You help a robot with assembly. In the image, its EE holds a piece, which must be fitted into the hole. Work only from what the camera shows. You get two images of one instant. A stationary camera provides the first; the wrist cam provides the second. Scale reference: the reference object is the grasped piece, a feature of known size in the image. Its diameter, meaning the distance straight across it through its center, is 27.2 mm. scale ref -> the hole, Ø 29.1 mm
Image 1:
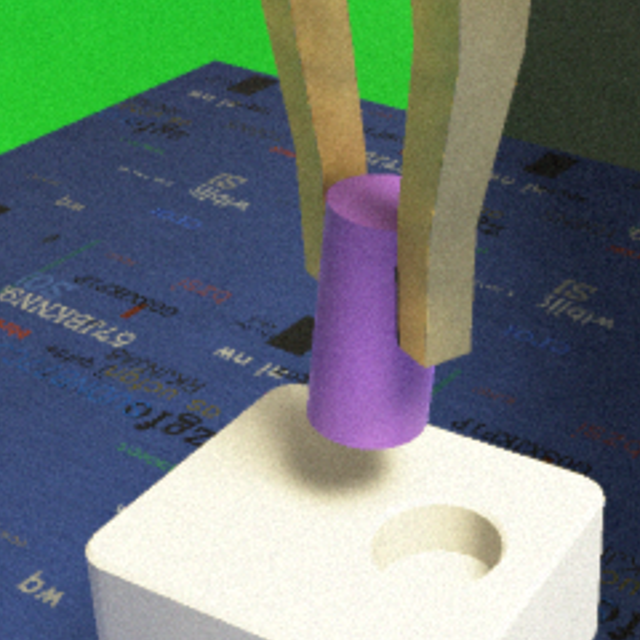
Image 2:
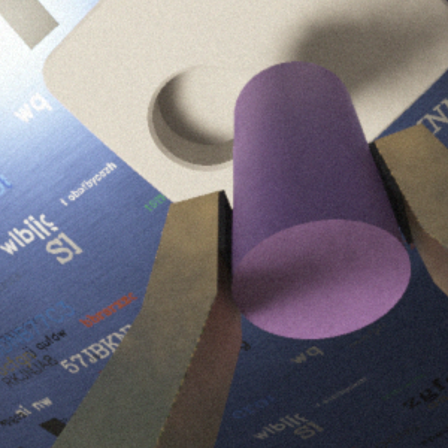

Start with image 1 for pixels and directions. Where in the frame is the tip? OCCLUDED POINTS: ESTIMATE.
(367, 414)
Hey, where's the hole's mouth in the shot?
(436, 540)
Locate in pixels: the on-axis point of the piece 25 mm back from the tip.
(378, 318)
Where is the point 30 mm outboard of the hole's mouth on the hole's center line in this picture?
(435, 428)
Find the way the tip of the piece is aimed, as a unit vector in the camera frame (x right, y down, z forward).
[-0.13, 0.89, 0.44]
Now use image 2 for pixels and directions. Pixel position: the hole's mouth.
(205, 120)
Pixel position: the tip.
(293, 115)
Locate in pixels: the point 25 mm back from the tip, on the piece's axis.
(304, 179)
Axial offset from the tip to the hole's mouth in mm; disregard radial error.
22 mm
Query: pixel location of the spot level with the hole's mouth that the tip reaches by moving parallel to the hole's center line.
(284, 83)
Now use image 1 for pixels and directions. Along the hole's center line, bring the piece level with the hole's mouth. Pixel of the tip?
(369, 492)
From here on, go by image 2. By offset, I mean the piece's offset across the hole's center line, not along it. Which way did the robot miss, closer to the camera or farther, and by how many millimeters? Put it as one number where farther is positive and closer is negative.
-9 mm
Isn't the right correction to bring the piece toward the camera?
No
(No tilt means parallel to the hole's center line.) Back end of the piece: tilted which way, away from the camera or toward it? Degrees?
Away from the camera, 7°
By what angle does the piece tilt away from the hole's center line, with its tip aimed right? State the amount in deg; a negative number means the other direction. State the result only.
+2
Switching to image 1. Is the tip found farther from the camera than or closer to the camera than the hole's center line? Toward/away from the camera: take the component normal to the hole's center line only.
Farther
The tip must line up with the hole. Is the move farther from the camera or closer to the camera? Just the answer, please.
Closer
